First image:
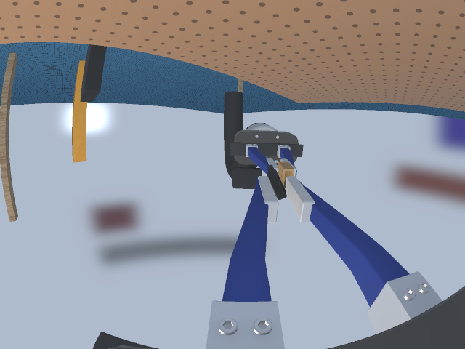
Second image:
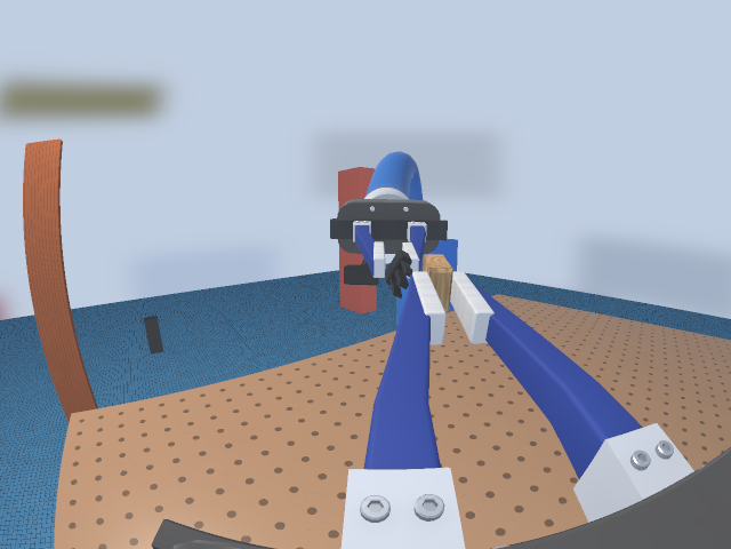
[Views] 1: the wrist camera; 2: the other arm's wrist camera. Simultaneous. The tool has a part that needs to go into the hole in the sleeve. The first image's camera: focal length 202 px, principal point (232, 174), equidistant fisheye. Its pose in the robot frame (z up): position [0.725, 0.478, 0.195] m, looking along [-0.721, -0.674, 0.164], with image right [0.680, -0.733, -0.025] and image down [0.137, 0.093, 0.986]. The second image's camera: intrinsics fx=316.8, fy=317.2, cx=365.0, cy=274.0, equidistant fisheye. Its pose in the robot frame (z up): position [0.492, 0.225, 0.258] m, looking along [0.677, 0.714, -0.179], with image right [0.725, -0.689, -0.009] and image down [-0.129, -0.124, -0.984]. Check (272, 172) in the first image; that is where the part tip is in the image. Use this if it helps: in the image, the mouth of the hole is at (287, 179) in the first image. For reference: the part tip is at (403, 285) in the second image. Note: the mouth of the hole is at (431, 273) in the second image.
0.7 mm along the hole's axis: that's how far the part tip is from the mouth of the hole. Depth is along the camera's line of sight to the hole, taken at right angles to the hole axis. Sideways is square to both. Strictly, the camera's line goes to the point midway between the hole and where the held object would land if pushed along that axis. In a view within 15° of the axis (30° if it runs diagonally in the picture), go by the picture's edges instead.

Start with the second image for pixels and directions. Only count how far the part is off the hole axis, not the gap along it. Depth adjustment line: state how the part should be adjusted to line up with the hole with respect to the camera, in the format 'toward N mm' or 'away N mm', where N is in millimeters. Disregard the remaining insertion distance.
toward 1 mm

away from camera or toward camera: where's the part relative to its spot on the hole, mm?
away from camera, 1 mm

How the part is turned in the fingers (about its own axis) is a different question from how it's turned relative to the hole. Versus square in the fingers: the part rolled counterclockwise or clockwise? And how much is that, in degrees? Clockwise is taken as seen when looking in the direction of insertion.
28.2° counterclockwise

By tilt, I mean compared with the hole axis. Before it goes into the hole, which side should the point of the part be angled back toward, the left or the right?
It should be angled back toward the left.

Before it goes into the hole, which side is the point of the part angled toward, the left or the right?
It's angled toward the right.

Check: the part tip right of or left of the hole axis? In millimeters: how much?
16 mm left

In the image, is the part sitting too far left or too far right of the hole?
Left

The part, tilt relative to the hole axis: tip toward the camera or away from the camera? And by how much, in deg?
1.8° away

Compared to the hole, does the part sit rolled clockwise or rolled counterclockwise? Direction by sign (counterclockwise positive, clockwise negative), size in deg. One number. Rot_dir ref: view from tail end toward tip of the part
28.2

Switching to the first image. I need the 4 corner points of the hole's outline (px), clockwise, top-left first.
(285, 170), (292, 170), (290, 188), (283, 188)

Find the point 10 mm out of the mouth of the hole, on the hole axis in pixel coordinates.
(290, 183)

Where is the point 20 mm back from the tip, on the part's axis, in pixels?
(275, 180)

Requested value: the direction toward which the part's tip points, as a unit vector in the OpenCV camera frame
[0.08, -0.33, 0.94]

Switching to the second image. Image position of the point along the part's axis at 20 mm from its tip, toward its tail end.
(399, 272)

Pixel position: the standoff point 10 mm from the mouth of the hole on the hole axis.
(429, 267)

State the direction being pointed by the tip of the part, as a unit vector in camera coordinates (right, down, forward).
[0.01, 0.35, -0.94]

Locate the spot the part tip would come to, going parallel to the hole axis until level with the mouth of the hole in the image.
(403, 286)

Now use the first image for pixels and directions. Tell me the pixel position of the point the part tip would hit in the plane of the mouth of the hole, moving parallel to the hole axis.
(272, 172)

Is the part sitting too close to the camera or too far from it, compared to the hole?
Too close

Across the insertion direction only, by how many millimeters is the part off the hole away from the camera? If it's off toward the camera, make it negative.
-14 mm
